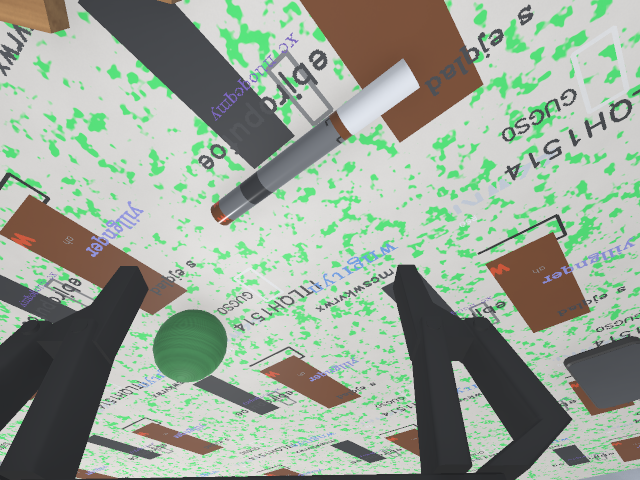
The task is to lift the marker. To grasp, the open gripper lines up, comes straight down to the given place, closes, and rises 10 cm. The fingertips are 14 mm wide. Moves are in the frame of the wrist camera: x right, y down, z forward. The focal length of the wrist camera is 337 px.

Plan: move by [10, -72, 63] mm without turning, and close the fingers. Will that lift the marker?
Yes.

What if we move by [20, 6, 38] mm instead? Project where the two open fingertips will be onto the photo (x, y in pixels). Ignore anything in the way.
[222, 282] and [417, 281]

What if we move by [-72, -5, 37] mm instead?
[36, 259] and [234, 258]
